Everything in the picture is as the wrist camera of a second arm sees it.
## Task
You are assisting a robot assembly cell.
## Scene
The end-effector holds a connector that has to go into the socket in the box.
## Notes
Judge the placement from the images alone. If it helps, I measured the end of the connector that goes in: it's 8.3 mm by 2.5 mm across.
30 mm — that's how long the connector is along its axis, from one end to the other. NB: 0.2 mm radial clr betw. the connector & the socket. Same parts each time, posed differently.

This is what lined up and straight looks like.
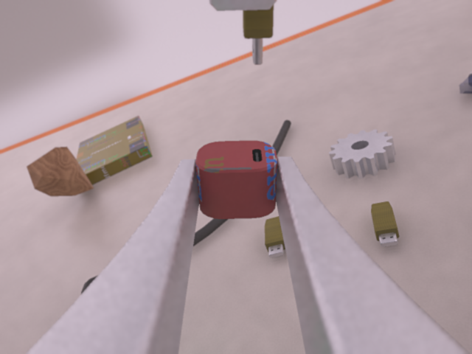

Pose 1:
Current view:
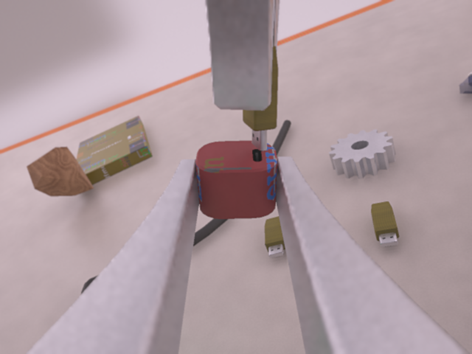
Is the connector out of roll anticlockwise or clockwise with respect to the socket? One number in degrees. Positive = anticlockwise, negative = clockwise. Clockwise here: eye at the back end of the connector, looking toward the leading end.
18
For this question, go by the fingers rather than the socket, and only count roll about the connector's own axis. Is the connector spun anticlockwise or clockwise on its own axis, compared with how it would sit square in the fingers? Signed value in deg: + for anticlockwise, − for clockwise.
28
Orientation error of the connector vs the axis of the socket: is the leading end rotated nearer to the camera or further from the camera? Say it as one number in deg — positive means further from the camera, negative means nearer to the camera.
-6
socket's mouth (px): (257, 155)
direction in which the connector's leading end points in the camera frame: [0.02, 0.90, 0.42]
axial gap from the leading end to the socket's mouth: 1.8 mm

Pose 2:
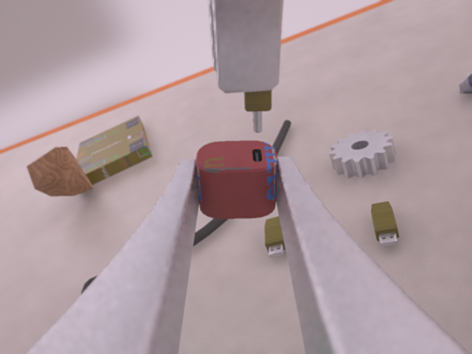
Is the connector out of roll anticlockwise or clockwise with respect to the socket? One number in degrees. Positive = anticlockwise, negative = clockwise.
0
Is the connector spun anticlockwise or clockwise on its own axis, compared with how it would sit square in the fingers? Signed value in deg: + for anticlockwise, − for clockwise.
-6
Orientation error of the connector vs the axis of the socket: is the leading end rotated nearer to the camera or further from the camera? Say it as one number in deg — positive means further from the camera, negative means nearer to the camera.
0
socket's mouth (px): (257, 155)
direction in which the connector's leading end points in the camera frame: [0.04, 0.86, 0.51]
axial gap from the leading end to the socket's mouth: 9.3 mm

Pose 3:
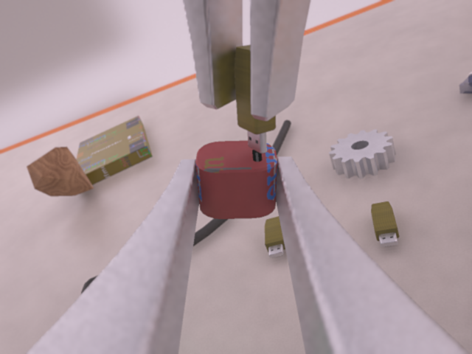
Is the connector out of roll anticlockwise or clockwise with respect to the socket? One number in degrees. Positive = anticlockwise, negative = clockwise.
31
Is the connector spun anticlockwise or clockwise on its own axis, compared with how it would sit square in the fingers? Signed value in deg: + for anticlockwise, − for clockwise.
-24
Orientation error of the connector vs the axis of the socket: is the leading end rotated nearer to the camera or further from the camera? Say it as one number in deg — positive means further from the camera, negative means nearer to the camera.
-4
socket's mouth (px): (257, 155)
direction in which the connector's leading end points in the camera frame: [0.07, 0.89, 0.45]
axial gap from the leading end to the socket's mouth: 2.0 mm
